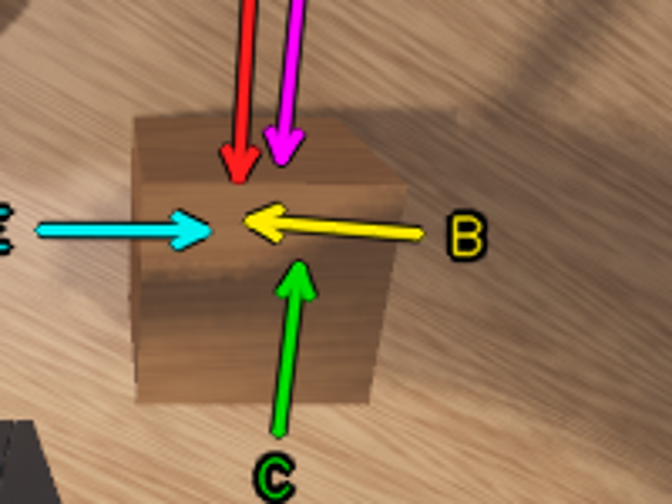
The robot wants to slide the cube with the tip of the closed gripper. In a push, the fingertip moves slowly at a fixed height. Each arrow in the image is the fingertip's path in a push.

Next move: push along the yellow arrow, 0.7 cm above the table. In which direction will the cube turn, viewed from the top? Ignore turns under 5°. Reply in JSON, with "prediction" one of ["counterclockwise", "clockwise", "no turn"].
{"prediction": "no turn"}
